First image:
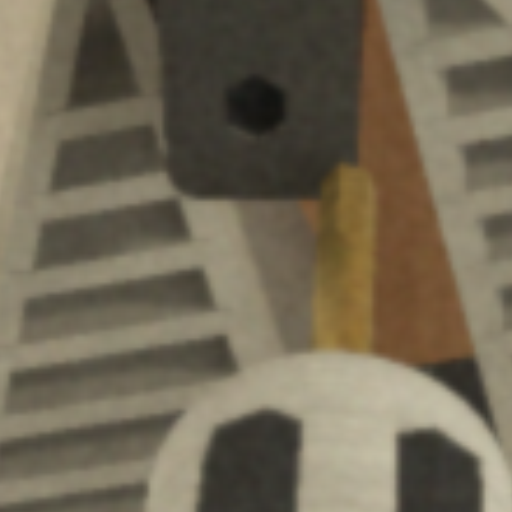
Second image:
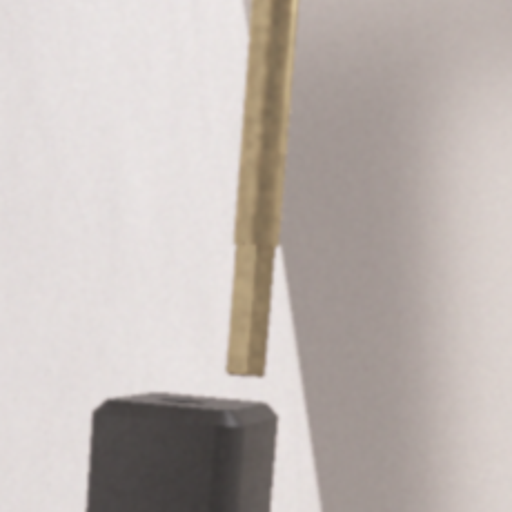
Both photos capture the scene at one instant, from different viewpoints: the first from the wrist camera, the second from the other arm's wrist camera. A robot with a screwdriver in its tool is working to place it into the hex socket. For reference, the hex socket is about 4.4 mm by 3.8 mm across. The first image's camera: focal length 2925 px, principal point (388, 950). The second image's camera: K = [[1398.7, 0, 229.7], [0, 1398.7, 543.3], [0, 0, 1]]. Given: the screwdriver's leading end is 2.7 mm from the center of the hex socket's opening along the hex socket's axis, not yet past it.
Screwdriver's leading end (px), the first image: (348, 187)
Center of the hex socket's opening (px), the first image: (254, 107)
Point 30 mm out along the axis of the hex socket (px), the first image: (230, 330)
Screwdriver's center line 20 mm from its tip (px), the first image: (340, 336)
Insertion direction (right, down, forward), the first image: [0.01, -0.64, 0.77]
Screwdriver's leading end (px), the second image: (244, 376)
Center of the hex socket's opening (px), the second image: (182, 400)
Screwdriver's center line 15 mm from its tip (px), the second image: (260, 179)
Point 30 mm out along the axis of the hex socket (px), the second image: (209, 20)
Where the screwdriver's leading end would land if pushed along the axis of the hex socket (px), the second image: (242, 410)
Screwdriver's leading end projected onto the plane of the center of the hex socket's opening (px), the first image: (349, 169)
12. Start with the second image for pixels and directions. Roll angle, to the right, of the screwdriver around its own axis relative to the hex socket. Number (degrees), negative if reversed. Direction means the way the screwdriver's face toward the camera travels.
15
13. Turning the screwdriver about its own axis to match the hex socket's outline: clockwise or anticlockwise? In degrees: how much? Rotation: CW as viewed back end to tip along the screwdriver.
15° clockwise
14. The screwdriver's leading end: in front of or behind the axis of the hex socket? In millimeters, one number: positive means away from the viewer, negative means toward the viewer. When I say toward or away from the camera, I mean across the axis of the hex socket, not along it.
-5.6
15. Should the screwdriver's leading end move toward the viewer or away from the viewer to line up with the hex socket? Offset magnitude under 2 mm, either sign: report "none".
Away
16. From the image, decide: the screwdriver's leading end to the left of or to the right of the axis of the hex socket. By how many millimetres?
4.9 mm right
